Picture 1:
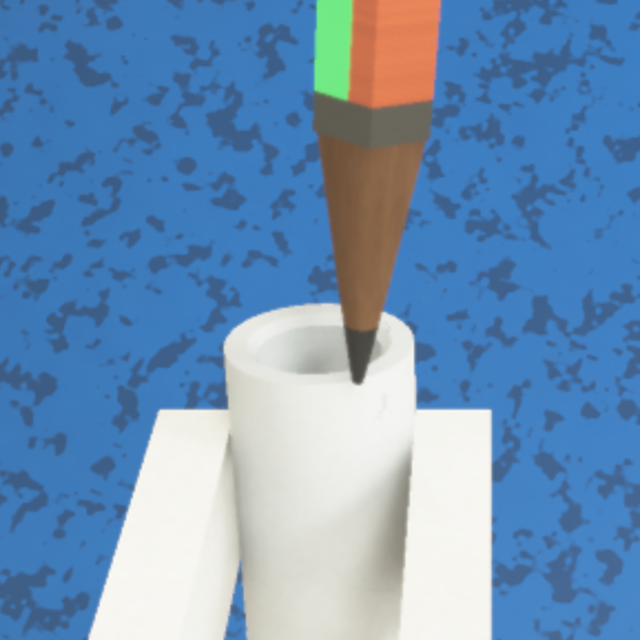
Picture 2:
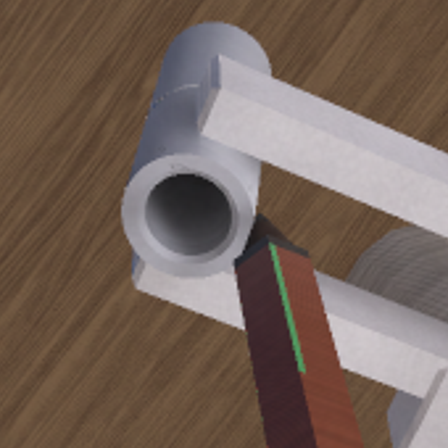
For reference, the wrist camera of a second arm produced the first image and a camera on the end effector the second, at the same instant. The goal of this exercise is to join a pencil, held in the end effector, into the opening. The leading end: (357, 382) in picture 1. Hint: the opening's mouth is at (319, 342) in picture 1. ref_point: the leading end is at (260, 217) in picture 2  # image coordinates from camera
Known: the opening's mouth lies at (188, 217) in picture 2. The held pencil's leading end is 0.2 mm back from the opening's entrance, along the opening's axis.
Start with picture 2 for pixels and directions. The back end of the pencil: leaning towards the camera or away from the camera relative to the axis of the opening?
Towards
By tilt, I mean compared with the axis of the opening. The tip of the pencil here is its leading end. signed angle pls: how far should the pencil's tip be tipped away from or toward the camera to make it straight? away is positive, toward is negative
-4°
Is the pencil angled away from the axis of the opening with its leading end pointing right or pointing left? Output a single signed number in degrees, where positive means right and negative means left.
-6
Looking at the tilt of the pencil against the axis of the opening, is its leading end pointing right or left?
Left
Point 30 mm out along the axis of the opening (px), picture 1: (301, 1)
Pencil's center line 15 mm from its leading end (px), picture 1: (367, 219)
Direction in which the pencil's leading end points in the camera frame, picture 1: [-0.09, 0.84, 0.53]
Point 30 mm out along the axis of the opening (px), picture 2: (169, 307)
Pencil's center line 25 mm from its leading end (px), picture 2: (274, 280)
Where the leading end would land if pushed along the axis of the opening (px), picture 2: (260, 216)
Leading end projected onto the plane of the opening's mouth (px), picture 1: (357, 384)
